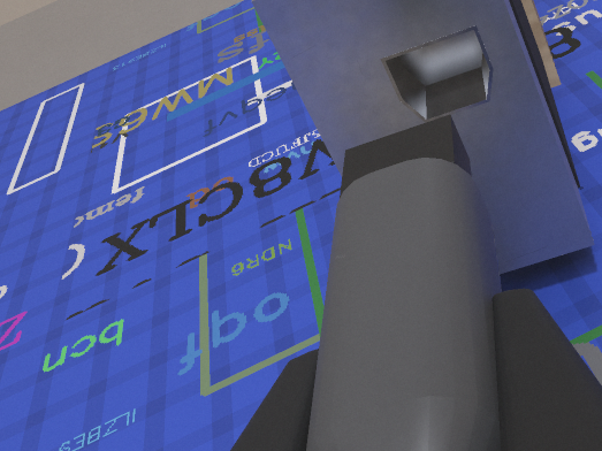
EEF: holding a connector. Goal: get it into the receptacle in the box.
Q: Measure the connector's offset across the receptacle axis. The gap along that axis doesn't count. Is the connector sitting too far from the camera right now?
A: No

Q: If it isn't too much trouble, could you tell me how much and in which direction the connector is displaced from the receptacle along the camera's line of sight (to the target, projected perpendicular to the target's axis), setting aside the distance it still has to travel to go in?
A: 1.3 mm toward the camera

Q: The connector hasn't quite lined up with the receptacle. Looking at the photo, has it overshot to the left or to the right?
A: It has overshot to the left.

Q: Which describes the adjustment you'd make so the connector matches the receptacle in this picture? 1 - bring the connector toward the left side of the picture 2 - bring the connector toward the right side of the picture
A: 2
